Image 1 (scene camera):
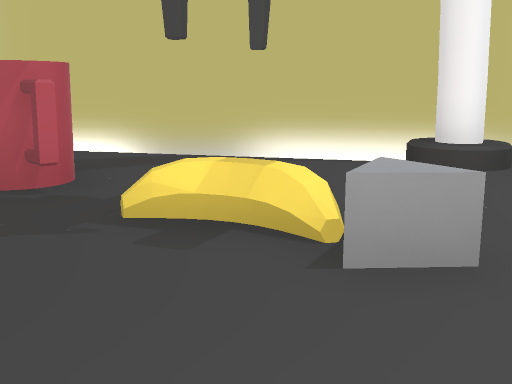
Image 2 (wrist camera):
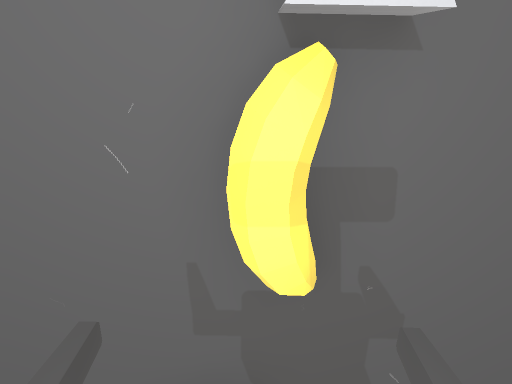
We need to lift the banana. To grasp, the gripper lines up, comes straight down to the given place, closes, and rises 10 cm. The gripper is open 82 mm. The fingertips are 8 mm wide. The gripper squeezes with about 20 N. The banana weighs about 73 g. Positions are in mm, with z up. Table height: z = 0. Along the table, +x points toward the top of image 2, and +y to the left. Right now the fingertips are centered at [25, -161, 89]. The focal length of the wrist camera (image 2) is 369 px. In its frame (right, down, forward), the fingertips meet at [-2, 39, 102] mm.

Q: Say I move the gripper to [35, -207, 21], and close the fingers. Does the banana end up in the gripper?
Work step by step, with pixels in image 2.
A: Open fingertips: [263, 202] and [450, 206]
Their height above the table: 21 mm
Way in: a finger hits the banana at [254, 203].
Answer: No.

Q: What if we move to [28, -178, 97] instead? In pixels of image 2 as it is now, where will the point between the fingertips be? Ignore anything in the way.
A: [314, 349]

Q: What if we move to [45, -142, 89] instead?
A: [175, 273]
